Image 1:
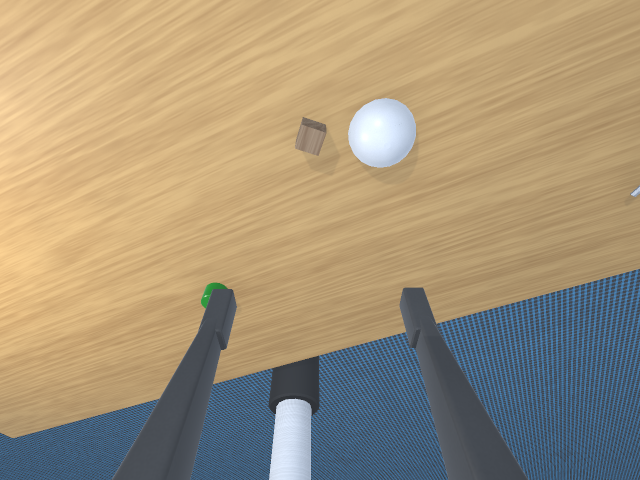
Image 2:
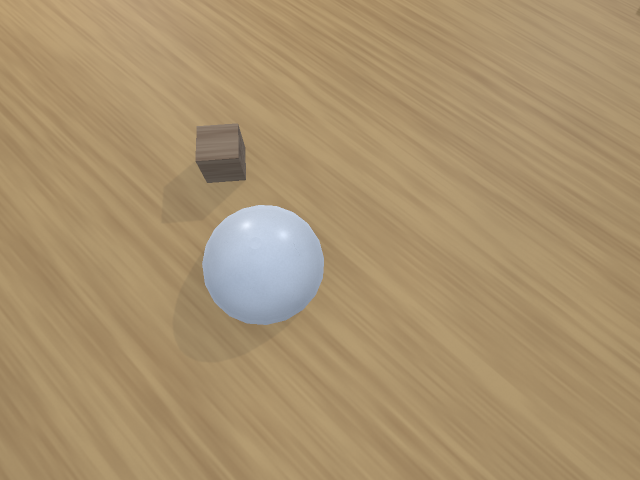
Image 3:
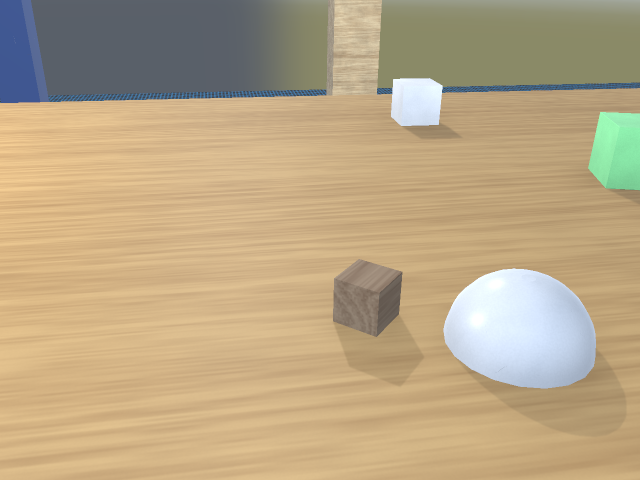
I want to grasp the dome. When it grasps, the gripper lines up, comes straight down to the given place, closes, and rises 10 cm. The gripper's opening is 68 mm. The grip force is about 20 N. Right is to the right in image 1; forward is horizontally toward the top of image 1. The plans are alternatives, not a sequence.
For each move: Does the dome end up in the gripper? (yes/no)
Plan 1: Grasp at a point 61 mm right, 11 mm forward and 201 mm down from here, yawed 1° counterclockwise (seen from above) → no
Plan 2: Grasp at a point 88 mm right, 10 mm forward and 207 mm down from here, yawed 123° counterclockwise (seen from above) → no
